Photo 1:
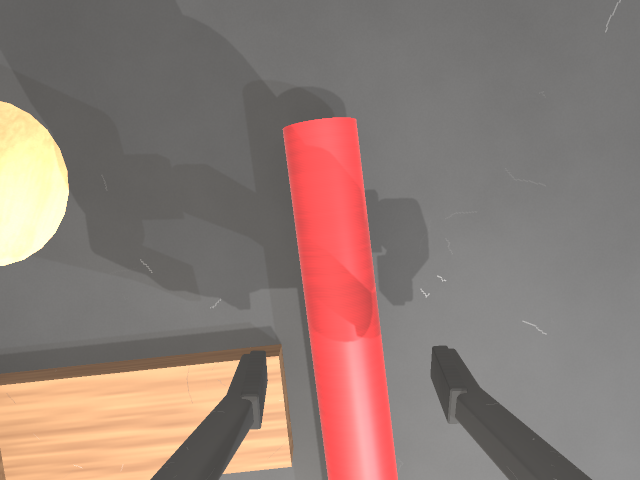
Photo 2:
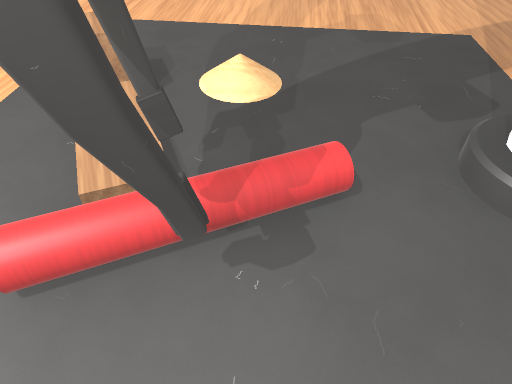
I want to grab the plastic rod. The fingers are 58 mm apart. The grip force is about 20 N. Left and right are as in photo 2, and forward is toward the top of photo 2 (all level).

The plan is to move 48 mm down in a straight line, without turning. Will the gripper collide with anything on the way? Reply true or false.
true
